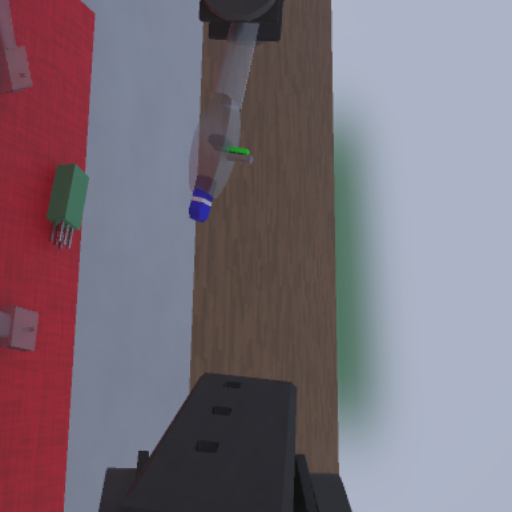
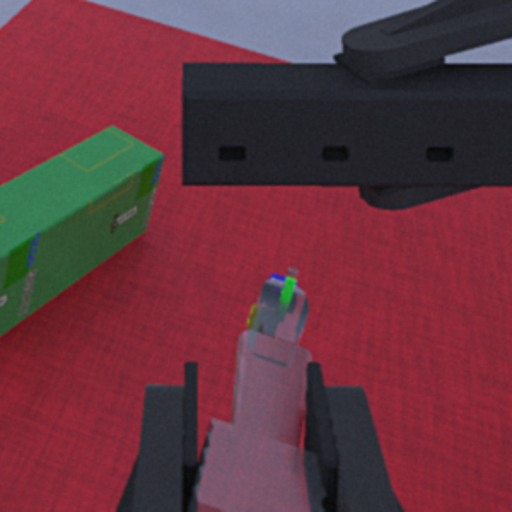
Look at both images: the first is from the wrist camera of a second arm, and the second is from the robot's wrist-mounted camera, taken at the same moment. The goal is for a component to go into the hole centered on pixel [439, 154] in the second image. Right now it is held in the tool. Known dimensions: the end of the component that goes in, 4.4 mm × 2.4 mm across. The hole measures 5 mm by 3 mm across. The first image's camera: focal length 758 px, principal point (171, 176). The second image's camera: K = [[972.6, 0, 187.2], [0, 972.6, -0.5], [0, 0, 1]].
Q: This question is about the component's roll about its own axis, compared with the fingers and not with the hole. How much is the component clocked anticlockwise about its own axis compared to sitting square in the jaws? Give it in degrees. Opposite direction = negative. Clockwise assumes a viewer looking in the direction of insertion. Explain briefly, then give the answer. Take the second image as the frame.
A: Across its tip, its midline runs from (273, 278) to (292, 284)
Square in the fingers, that would run from (272, 280) to (293, 282)
So it's rolled about 16° clockwise
So: -16
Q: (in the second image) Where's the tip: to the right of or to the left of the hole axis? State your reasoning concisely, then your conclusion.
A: Tip at (283, 281), hole at (439, 154)
Gap along the axis ≈ 29.6 mm
Pushed straight in, it lands at (269, 192)
Its miss has a component of 173.1 px to the left
Scale that way ≈ 5.54 px/mm
Offset = 173.1 / 5.54 = 31.2 mm
So: Left
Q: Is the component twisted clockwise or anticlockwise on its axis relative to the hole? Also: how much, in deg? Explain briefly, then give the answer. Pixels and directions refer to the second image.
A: Across its tip, its midline runs from (273, 278) to (292, 284)
Matched to the hole, that would run from (272, 280) to (293, 282)
So it's rolled about 15° clockwise
So: Clockwise, 15°
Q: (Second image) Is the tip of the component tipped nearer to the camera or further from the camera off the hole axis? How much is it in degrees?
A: Further, 11°
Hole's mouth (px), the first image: (206, 446)
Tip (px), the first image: (196, 220)
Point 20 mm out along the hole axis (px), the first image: (216, 296)
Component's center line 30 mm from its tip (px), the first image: (236, 60)
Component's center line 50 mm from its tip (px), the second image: (259, 477)
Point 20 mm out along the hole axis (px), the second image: (469, 207)
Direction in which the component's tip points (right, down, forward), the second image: [0.15, -0.12, 0.98]
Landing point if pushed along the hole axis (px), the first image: (185, 388)
